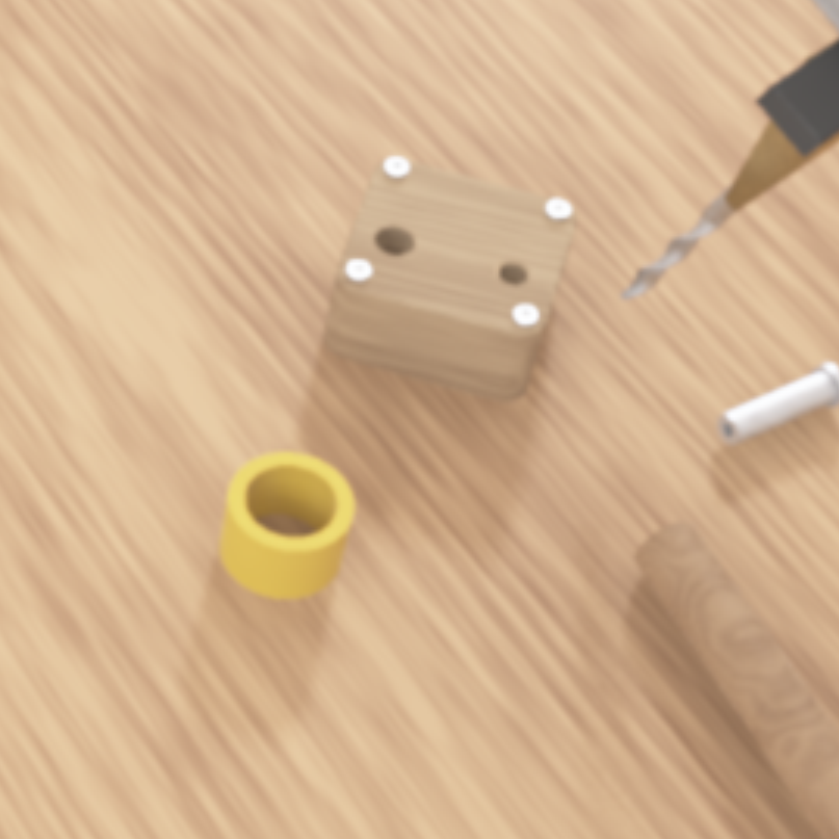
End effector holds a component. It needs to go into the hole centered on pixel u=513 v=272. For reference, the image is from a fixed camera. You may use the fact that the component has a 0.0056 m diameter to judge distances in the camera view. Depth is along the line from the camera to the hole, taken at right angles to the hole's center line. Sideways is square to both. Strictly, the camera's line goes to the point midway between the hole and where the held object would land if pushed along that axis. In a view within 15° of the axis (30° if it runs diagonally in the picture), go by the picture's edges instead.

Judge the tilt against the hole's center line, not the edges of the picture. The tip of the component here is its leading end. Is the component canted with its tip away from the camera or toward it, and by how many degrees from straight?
Tip away from the camera, 5°

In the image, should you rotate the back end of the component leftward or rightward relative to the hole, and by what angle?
Leftward, 20°

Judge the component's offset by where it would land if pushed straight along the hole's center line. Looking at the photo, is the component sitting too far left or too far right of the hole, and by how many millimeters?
Too far right, 28 mm

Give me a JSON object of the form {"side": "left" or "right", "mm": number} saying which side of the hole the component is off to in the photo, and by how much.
{"side": "right", "mm": 28}

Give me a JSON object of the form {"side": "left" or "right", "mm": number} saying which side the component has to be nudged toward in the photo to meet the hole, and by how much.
{"side": "left", "mm": 28}
